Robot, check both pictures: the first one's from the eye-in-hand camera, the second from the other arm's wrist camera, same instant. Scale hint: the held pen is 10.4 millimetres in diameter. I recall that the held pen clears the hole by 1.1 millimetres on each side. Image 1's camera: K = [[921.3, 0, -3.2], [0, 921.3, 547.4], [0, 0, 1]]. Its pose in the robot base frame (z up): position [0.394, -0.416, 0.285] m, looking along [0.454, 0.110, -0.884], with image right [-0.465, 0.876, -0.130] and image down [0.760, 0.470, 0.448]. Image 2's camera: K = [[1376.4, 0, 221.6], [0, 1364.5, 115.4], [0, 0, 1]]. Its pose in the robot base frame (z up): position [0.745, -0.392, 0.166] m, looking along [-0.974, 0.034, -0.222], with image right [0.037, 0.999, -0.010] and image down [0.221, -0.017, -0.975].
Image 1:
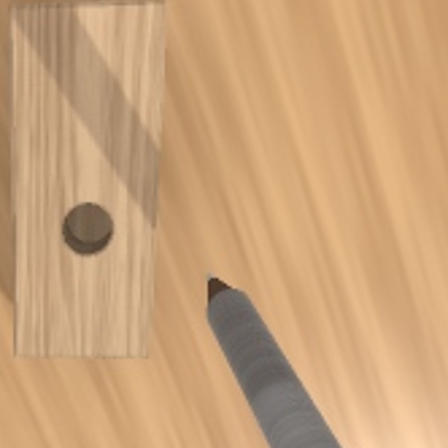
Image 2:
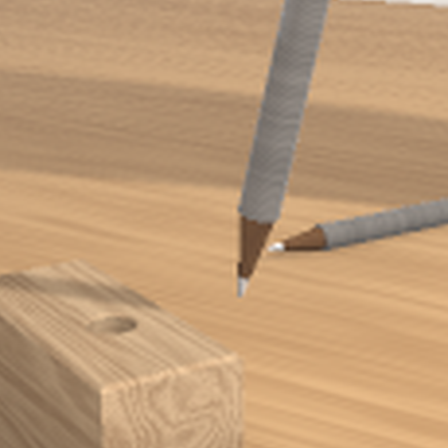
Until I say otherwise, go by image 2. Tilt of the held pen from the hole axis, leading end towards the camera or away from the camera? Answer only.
Away

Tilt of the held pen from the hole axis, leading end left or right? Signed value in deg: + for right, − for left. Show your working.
Leading end at [239, 297]
50 mm back along its center line: [282, 109]
If it were straight, that would be at [238, 101]
The difference has a component of 42.8 px right
At about 4.18 px/mm, that's 42.8 / 4.18 = 10.2 mm
Its tail end leans asin(10.2 / 50) = 12° that way, so its leading end points left
Final answer: -12

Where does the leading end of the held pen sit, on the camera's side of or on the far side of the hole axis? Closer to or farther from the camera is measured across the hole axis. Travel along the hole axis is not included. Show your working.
Leading end at [239, 297], hole at [110, 324]
Gap along the axis ≈ 4.1 mm
Pushed straight in, it lands at [239, 312]
Its miss has a component of 8.6 px away from the camera
Scale that way ≈ 1.47 px/mm
Offset = 8.6 / 1.47 = 5.9 mm
Final answer: Far side
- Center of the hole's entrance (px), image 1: [87, 229]
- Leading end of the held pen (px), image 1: [209, 275]
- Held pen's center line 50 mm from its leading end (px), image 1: [257, 362]
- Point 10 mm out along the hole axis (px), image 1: [85, 235]
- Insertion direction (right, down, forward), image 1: [0.13, -0.45, 0.88]
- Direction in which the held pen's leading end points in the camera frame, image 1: [-0.01, -0.60, 0.80]
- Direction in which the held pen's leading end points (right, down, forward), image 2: [-0.20, 0.94, 0.29]
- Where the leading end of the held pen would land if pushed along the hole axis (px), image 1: [207, 272]

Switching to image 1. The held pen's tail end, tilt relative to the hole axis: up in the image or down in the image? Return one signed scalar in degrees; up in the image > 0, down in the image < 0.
-10
